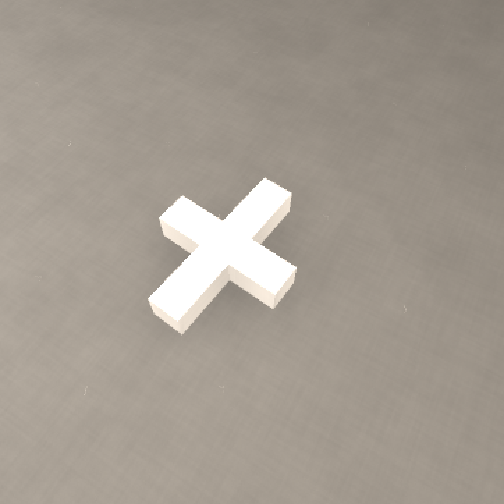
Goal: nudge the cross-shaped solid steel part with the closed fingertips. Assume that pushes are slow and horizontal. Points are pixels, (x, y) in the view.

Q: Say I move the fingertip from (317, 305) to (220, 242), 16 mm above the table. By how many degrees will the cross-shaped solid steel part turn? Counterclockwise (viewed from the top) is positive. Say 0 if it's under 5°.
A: 0
